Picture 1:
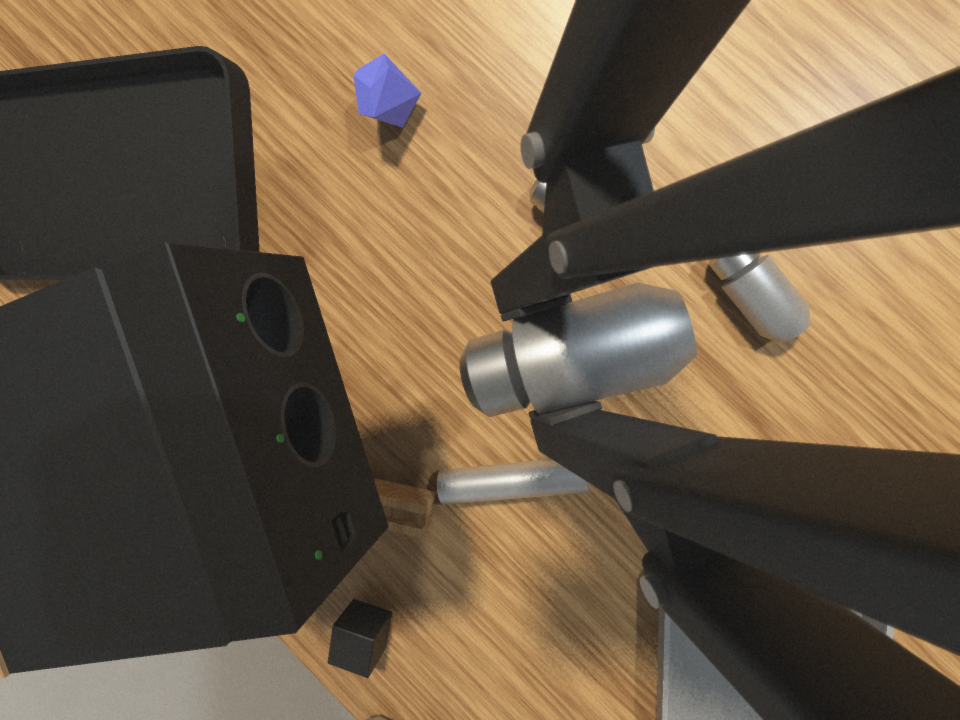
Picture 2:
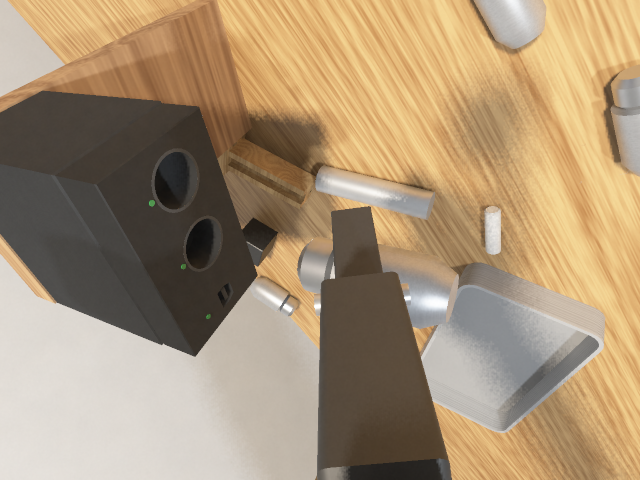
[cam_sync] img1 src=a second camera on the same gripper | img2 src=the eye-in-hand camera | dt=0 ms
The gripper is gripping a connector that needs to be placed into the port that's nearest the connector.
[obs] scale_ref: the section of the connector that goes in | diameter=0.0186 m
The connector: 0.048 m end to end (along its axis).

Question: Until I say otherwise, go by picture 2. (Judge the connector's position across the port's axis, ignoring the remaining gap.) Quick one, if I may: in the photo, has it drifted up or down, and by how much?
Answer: Up, 2.7 mm
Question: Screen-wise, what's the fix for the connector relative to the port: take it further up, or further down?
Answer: Take it further down on the screen.
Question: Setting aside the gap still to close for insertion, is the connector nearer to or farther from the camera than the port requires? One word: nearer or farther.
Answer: farther
